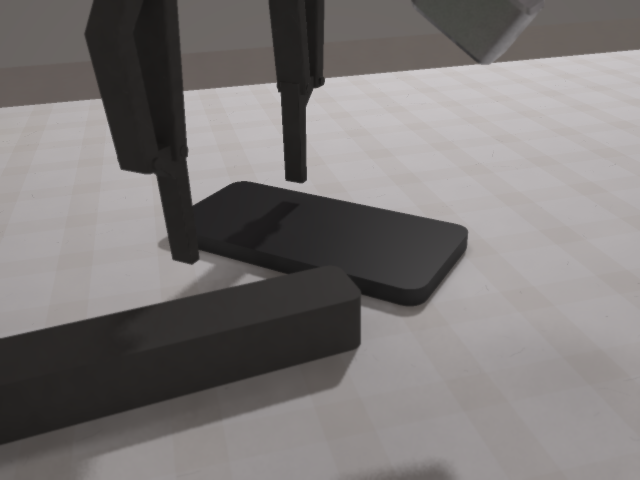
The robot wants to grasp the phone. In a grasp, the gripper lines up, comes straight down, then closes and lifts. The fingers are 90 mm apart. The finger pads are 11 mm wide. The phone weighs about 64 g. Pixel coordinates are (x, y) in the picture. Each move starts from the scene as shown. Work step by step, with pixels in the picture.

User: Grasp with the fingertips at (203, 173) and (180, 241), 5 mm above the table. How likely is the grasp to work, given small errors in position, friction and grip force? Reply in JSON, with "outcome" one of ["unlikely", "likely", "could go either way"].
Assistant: Way in: clear.
The fingers overlap it by 3 mm from their tips.
They only catch its edge, so the first finger pushes it aside.
Answer: {"outcome": "unlikely"}

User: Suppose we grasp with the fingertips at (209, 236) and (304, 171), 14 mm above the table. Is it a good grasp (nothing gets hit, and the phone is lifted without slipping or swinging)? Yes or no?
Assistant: Way in: clear.
Between the pads: nothing. They close 6 mm short of it.
Answer: No

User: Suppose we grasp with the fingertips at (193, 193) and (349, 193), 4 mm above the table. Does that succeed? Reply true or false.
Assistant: Way in: clear.
The fingers overlap it by 5 mm from their tips.
They meet a corner or a slope.
That's too steep for friction to hold.
Answer: false

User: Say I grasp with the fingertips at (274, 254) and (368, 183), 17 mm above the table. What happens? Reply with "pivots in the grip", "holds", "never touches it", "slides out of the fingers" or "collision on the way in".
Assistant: Way in: clear.
Between the pads: nothing. They close 8 mm short of it.
Answer: never touches it
